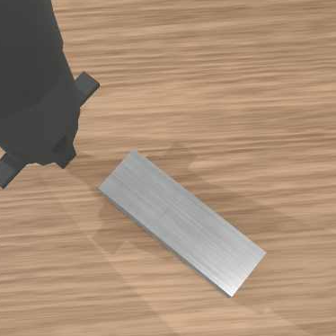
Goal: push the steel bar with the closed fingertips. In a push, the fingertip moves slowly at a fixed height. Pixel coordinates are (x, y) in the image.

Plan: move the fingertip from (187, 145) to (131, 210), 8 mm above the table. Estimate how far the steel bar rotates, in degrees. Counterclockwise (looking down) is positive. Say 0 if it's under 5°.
34
